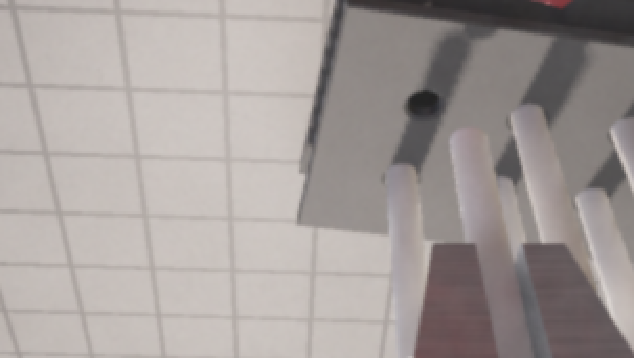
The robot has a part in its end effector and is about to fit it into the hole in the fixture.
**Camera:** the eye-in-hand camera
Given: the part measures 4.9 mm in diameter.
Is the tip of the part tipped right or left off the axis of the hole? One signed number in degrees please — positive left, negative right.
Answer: 0.0
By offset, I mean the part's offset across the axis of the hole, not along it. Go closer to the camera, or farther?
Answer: Farther.
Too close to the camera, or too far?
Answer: Too close.
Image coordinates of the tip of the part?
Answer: (468, 140)
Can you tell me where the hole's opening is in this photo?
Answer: (424, 106)
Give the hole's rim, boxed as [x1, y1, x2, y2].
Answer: [407, 92, 442, 119]
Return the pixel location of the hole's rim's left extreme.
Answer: (407, 108)
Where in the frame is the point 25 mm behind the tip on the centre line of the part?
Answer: (501, 320)
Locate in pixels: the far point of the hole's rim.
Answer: (427, 118)
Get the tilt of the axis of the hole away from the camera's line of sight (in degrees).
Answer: 44.4 degrees
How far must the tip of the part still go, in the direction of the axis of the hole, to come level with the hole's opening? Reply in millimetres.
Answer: 11.3 mm
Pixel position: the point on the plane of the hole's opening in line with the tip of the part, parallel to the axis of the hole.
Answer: (457, 81)
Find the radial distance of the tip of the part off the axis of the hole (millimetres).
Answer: 6.6 mm
